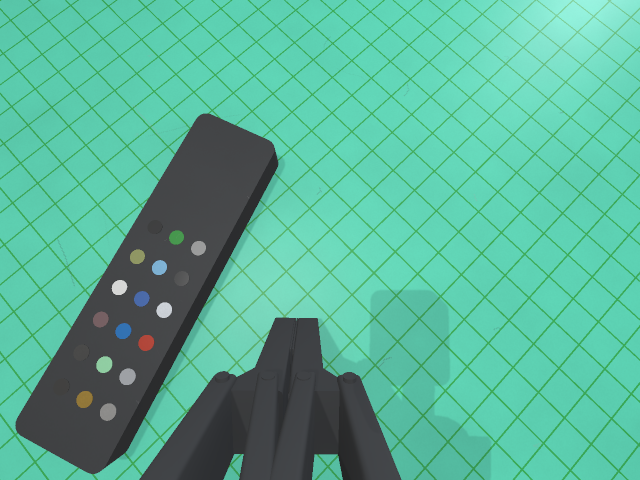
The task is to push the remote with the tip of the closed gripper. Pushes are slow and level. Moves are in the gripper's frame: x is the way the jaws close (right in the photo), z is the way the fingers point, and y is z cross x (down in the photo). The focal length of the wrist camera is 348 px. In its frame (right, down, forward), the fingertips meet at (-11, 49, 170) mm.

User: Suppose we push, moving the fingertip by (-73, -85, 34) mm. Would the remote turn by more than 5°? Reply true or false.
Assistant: true

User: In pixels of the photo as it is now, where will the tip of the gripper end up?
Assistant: (164, 162)

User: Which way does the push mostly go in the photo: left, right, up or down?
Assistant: up

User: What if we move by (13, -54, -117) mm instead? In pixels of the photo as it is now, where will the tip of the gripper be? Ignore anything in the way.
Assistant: (342, 373)

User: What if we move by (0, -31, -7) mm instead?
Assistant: (295, 283)

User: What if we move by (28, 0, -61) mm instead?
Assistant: (372, 429)
